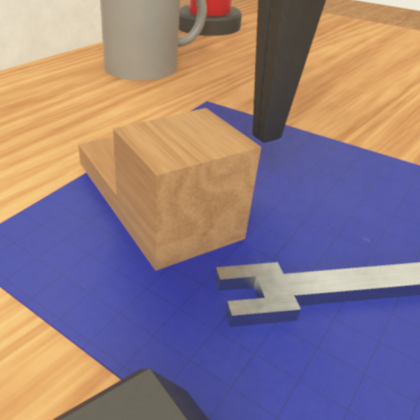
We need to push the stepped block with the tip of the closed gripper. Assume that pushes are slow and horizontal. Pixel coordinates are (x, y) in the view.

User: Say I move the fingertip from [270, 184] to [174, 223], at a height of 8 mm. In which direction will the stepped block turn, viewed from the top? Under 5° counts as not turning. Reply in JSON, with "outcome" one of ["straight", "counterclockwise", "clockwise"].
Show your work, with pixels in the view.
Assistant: In the view, it goes mostly left.
The center of mass is at [167, 180]. Projected to the push's height, it's at [166, 202].
The push's line passes below the center of mass.
Pushing left, below the center of mass, turns it clockwise.
Answer: {"outcome": "clockwise"}
